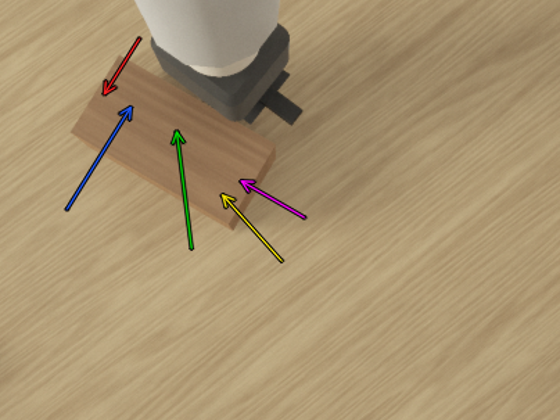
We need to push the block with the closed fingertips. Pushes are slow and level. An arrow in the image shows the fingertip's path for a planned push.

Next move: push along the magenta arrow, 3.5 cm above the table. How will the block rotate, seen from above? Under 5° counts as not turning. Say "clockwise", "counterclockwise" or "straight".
straight
